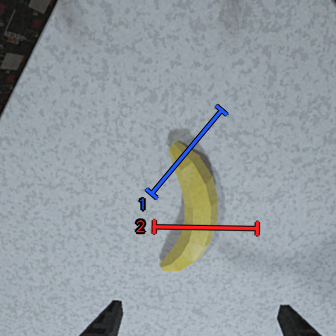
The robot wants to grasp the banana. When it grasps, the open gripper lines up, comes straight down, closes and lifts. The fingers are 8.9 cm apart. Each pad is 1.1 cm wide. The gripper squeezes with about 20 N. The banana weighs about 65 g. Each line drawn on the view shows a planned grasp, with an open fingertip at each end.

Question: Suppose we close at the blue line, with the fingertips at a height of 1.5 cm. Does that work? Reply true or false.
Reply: false
